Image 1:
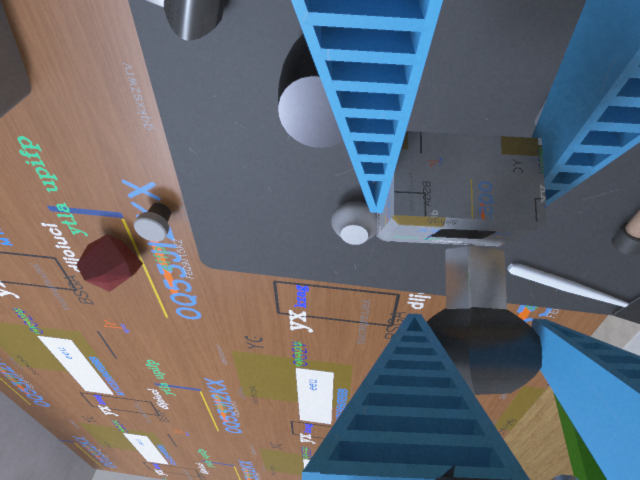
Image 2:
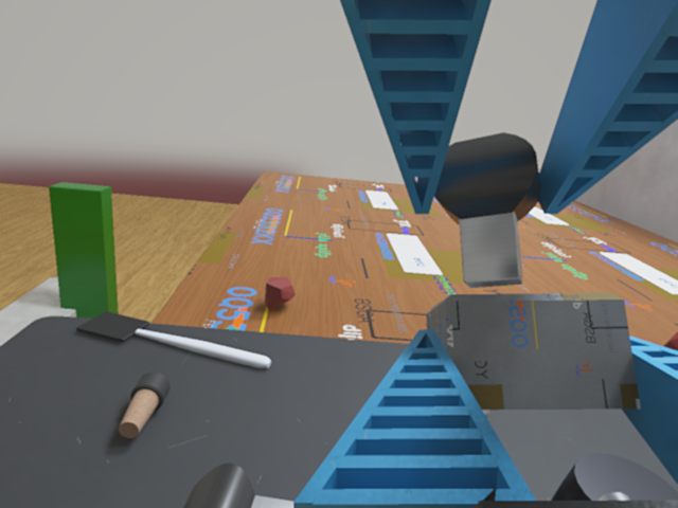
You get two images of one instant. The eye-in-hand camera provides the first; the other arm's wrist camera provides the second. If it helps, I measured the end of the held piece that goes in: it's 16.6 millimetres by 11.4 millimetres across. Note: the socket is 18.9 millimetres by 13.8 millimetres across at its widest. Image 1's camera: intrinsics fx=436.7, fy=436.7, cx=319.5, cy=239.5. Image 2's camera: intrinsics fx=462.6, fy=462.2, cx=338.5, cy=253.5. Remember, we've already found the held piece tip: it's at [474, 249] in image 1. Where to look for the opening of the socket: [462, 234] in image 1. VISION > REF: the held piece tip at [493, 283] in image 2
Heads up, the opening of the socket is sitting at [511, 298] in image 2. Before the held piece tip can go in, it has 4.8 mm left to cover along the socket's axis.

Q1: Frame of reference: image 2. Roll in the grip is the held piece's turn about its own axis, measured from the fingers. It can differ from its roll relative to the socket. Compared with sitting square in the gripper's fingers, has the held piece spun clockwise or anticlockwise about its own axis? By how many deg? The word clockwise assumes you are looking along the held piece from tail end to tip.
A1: Clockwise, 27°
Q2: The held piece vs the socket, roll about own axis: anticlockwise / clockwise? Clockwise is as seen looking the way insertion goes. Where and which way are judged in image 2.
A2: Clockwise
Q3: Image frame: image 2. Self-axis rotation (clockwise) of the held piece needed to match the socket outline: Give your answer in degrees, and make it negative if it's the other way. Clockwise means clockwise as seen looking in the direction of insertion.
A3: -24
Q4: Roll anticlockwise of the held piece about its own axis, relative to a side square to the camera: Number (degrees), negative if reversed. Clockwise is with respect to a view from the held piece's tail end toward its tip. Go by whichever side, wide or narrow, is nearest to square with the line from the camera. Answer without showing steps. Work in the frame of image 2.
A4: -6
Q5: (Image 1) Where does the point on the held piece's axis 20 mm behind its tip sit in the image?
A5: [476, 308]
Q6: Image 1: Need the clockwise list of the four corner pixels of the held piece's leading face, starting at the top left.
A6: [445, 249], [468, 244], [503, 249], [479, 253]
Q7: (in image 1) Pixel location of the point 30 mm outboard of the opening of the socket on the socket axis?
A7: [464, 323]
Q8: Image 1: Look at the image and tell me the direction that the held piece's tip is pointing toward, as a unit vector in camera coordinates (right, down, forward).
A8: [0.04, -0.98, 0.19]
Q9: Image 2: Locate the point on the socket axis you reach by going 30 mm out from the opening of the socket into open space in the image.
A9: [502, 204]
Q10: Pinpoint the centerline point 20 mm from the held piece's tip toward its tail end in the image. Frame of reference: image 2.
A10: [488, 221]
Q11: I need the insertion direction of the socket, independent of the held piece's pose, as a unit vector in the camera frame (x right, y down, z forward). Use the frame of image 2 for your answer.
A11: [0.01, 0.97, -0.23]
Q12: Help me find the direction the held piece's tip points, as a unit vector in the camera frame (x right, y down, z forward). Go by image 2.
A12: [0.01, 0.97, -0.23]
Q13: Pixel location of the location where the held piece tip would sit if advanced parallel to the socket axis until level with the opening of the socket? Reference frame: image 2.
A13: [495, 299]
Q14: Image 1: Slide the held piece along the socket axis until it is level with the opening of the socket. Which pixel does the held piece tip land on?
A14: [474, 235]
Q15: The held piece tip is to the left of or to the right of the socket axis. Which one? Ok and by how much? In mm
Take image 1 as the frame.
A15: Right, 3.7 mm
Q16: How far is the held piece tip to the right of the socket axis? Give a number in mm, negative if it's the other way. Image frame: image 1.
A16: 3.7
